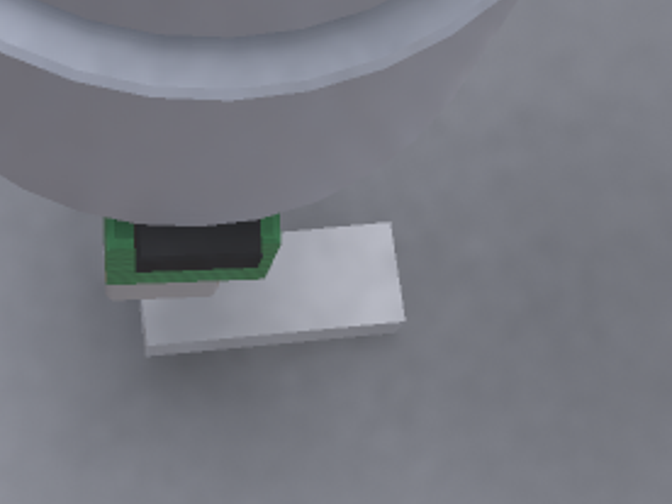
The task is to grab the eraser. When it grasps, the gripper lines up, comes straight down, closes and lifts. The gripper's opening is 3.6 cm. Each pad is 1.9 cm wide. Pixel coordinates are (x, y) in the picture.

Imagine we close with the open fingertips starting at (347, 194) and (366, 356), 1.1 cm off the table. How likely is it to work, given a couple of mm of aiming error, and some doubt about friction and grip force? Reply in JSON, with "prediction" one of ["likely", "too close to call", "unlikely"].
{"prediction": "too close to call"}
